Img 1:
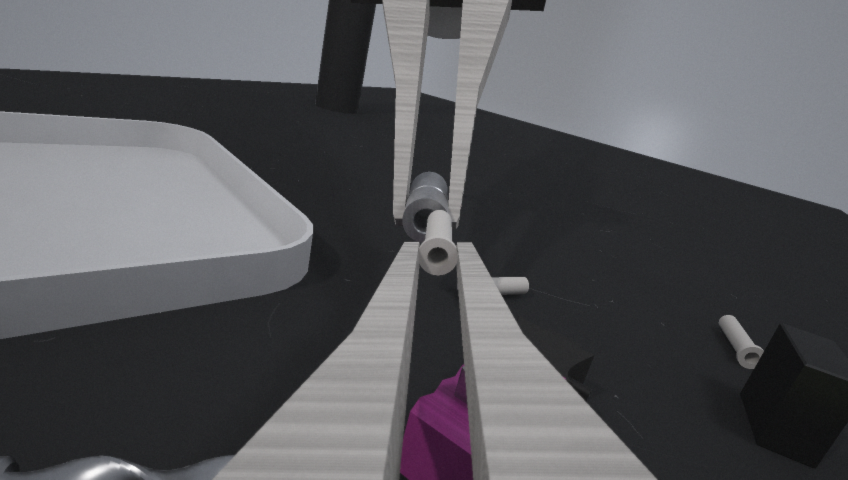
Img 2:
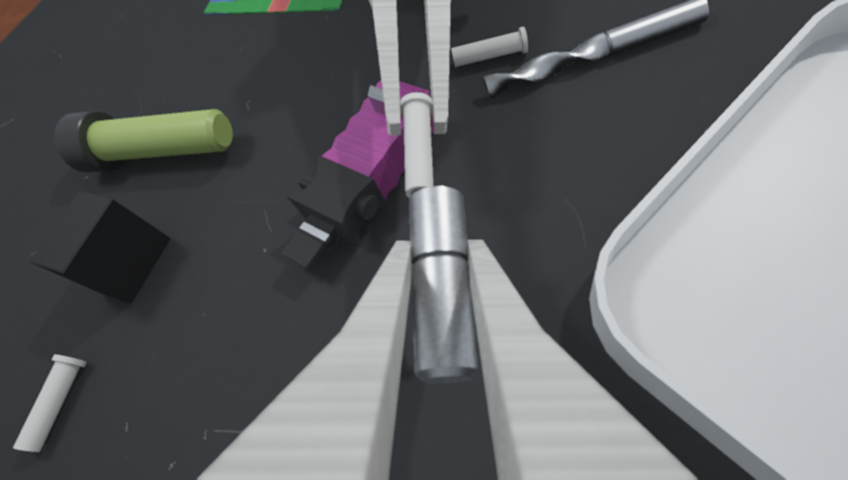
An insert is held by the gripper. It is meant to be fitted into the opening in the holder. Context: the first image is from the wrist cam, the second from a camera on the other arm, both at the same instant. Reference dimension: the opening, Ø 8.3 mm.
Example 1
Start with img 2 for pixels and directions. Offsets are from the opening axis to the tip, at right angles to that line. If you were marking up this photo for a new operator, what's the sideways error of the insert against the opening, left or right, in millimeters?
Left, 5 mm

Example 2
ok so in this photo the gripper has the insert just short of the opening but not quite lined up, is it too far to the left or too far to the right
too far to the left

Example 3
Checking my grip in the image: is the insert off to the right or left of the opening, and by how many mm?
Left, 5 mm

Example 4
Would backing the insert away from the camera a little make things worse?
No

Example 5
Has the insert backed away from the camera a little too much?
No
